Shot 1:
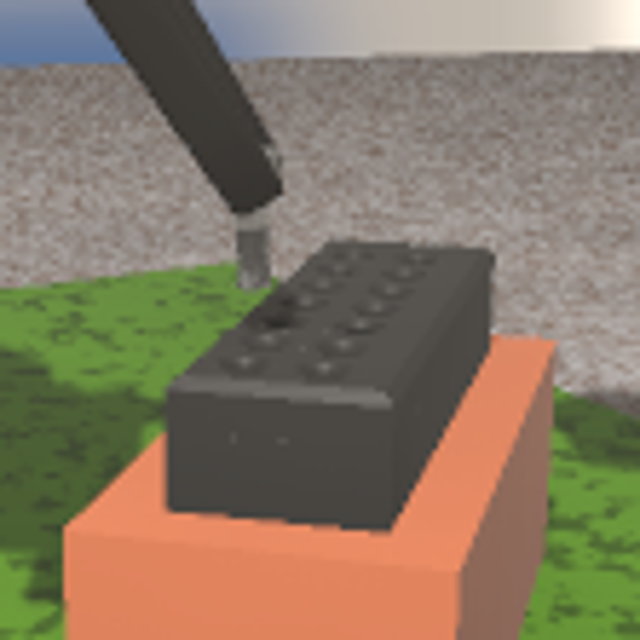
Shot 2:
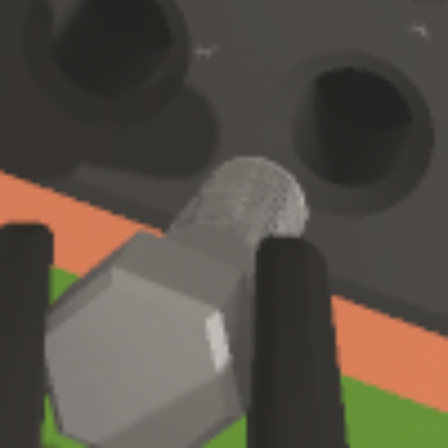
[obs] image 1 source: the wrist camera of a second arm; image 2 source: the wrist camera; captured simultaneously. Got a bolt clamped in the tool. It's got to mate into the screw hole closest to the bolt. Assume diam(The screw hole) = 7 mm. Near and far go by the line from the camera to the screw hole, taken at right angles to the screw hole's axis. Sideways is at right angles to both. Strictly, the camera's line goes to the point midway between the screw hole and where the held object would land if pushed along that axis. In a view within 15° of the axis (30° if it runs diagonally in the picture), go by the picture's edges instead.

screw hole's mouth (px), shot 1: (265,341)
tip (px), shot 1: (254,287)
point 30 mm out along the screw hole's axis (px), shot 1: (267,165)
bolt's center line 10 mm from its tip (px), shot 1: (252,229)
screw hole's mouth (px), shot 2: (347,134)
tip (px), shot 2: (254,206)
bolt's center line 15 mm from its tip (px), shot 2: (180,311)
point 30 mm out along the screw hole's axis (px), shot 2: (264,318)
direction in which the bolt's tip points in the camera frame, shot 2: [0.28, -0.34, 0.90]
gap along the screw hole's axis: 8.5 mm
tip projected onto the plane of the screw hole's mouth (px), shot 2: (278,159)
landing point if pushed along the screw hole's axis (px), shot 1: (254,336)
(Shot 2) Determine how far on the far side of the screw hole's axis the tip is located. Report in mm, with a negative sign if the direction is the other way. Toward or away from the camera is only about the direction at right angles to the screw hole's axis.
3.1
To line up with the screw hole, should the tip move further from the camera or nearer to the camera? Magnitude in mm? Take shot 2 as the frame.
3.1 mm nearer
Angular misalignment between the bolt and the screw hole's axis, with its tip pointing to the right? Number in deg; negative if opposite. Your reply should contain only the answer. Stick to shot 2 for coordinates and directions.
4
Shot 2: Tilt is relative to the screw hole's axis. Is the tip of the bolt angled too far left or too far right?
Too far right
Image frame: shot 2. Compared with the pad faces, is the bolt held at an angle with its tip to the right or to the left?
right
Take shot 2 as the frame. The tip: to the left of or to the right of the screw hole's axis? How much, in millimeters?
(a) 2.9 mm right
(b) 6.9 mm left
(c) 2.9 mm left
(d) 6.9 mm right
c
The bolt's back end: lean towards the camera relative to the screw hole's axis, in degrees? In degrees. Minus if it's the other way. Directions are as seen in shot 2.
-4
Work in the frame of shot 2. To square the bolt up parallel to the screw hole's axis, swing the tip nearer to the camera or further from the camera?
further
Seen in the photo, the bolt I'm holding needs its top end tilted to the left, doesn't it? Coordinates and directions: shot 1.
No
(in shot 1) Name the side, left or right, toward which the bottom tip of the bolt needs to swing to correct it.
left
